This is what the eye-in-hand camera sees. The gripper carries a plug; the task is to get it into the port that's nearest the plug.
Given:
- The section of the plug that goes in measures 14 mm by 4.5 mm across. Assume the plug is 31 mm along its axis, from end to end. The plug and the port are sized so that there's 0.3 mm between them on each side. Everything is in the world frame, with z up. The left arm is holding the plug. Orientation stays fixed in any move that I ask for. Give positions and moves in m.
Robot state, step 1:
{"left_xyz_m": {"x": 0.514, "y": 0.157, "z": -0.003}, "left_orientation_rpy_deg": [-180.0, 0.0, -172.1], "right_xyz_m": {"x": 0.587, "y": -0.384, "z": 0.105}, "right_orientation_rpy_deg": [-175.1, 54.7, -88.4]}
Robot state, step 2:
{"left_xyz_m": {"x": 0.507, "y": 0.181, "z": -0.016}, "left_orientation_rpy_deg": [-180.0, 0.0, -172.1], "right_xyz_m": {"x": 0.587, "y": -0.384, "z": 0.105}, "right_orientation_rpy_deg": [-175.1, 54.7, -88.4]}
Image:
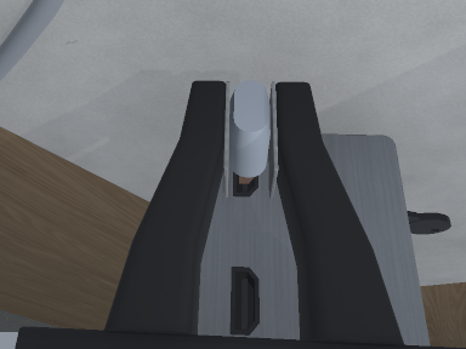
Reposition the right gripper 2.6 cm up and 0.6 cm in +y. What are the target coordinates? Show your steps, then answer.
Now at {"x": 0.587, "y": -0.384, "z": 0.105}
Move by {"x": 0.000, "y": 0.006, "z": 0.026}
x: 0.587 + 0.000 = 0.587
y: -0.384 + 0.006 = -0.378
z: 0.105 + 0.026 = 0.131
Final answer: {"x": 0.587, "y": -0.378, "z": 0.131}
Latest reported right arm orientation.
[-175.1, 54.7, -88.4]
